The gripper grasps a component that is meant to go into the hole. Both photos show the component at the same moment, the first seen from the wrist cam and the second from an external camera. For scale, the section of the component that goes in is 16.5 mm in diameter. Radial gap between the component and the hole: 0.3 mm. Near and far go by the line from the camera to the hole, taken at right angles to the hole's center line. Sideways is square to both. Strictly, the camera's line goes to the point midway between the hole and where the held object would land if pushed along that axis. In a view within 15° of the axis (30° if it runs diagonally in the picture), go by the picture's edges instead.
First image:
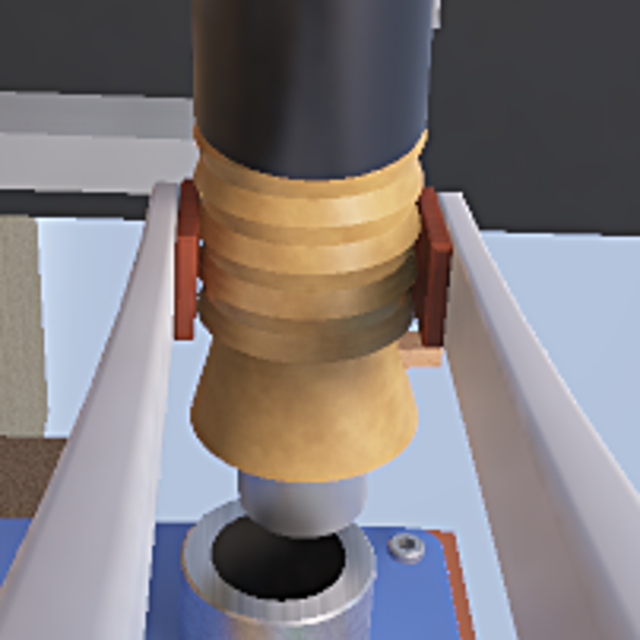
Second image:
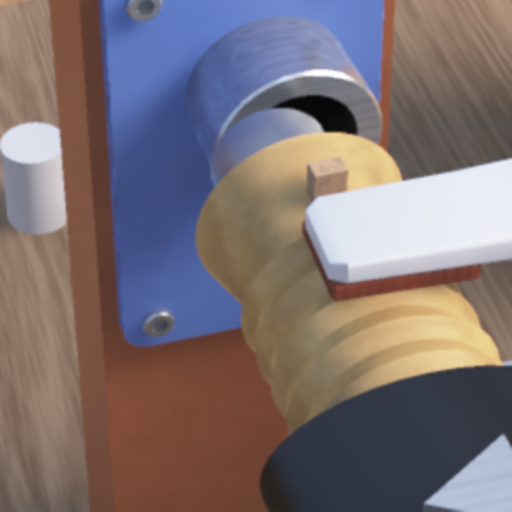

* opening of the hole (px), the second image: [299, 144]
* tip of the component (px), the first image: [302, 497]
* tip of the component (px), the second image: [266, 153]
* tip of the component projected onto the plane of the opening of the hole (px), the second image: [256, 136]
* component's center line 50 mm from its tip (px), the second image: [406, 420]
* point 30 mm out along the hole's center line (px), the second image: [379, 283]
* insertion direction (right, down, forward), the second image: [-0.16, -0.57, 0.81]
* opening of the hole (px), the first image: [278, 553]
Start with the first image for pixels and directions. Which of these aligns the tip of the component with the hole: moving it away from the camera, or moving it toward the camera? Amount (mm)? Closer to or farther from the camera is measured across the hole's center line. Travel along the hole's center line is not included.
toward, 6.3 mm
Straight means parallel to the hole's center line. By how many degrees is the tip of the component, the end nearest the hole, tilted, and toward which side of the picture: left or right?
2° to the right
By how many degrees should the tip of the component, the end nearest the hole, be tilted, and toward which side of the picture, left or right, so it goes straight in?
2° to the left
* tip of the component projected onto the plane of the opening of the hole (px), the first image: [300, 522]
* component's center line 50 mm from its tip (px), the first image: [309, 143]
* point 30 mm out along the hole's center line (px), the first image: [290, 351]
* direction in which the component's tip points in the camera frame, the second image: [-0.16, -0.60, 0.78]
